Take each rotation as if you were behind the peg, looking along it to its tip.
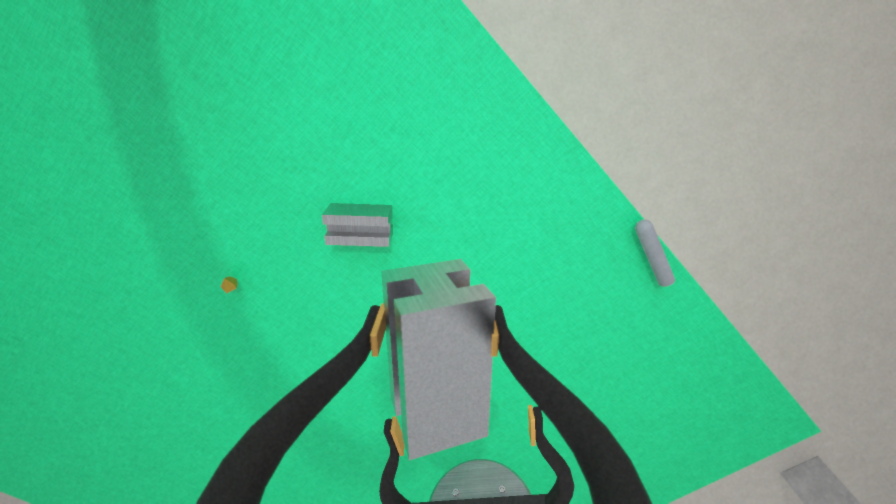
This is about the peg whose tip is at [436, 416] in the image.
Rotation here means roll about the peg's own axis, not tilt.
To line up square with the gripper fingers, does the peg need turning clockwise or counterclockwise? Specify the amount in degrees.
20° clockwise
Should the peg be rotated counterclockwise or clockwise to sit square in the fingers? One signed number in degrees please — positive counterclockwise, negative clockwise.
-20
